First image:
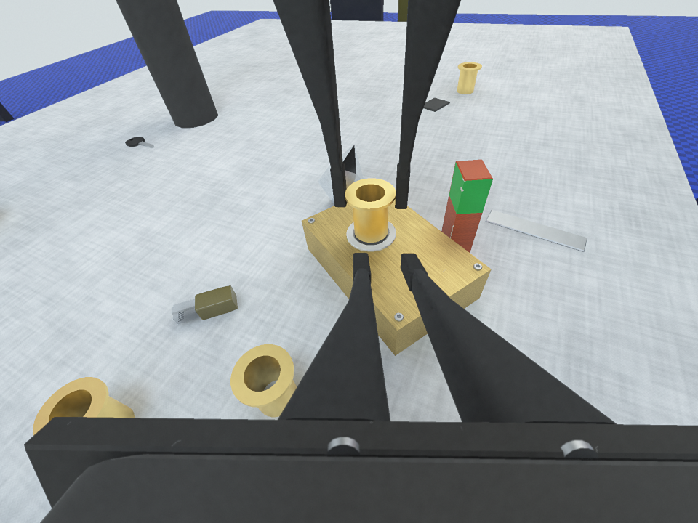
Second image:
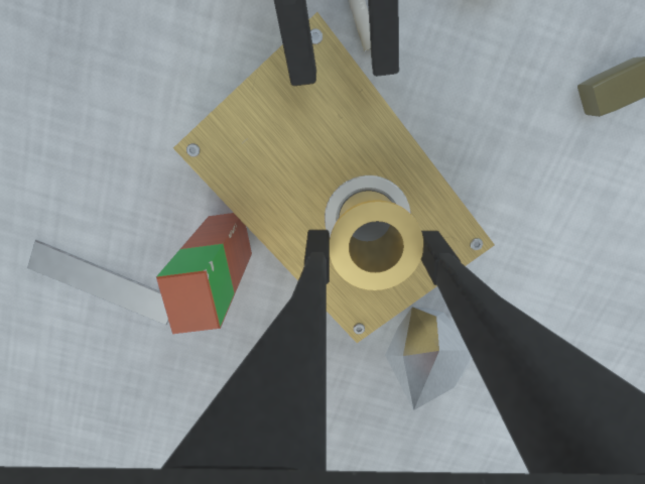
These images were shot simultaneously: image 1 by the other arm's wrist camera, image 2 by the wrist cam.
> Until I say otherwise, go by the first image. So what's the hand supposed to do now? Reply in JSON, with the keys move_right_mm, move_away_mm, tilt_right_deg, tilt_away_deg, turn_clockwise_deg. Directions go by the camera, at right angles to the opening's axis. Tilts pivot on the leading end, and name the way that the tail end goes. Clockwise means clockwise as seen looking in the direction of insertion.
{"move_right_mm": 0.0, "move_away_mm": 0.1, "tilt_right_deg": 0, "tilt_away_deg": 0, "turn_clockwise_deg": 0}
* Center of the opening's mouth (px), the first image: (371, 232)
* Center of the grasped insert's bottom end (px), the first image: (371, 230)
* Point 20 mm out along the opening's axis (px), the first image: (370, 208)
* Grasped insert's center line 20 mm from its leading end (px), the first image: (370, 207)
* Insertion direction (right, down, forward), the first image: [0.07, 0.67, 0.74]
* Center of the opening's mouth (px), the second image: (367, 218)
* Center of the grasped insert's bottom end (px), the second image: (367, 219)
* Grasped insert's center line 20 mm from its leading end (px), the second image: (372, 236)
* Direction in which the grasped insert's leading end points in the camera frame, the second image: [0.01, -0.34, 0.94]
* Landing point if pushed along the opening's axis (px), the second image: (367, 218)
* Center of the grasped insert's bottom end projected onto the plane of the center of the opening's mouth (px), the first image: (371, 232)
